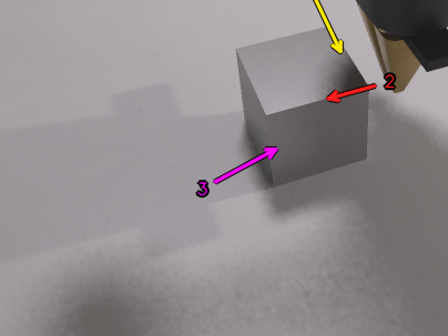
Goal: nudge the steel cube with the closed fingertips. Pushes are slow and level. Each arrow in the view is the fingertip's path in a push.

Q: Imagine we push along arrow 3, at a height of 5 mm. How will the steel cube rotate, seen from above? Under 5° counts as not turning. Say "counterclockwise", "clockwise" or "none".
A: none
